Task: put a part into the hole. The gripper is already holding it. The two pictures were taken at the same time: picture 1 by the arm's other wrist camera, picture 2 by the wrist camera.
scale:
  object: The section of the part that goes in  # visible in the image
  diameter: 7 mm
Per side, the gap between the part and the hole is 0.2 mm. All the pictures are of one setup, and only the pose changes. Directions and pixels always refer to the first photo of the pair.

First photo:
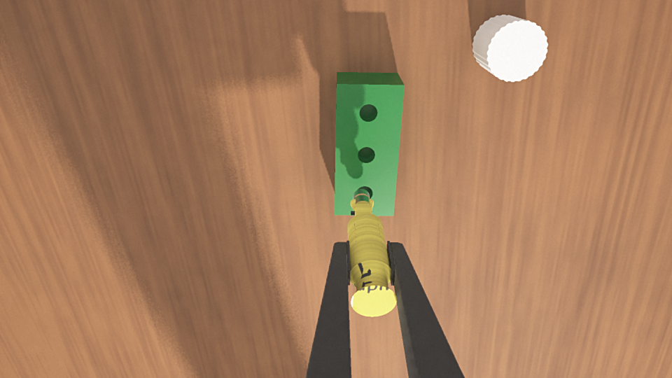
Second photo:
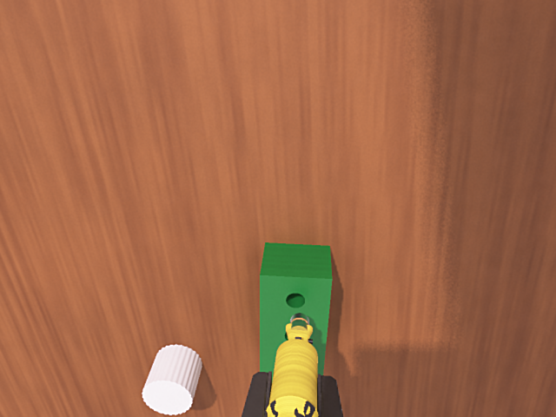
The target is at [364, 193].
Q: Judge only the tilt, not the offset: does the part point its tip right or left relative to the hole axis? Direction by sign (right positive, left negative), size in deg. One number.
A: -1
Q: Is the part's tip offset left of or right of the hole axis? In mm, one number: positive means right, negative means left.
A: -1.6
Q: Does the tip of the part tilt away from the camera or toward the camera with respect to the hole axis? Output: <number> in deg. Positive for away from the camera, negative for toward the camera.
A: -9
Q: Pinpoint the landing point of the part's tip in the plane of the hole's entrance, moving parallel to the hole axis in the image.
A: [360, 187]
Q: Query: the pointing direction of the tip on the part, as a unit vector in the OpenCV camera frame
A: [-0.02, -0.57, 0.82]

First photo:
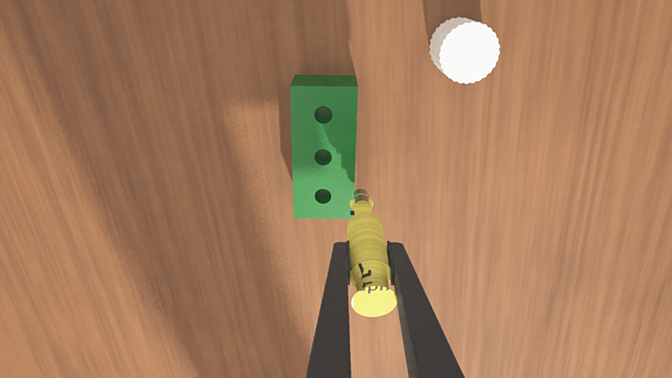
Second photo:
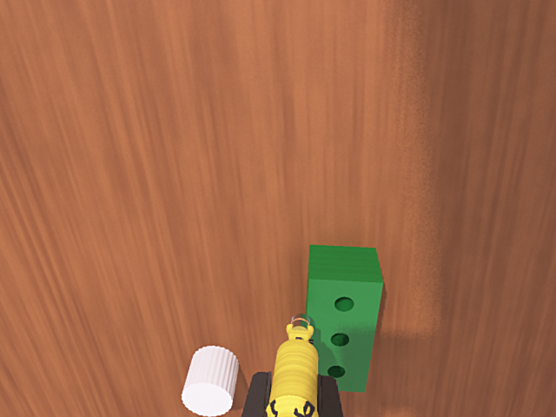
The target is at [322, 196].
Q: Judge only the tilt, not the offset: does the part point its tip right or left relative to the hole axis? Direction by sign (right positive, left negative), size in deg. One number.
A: -2
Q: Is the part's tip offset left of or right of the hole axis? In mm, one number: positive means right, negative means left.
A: 16.4
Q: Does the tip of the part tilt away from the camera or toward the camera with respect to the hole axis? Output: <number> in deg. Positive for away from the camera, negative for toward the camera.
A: -10
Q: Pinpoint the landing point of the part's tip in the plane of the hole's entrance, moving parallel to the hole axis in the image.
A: [359, 188]
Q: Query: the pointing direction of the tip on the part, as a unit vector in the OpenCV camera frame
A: [-0.03, -0.58, 0.81]
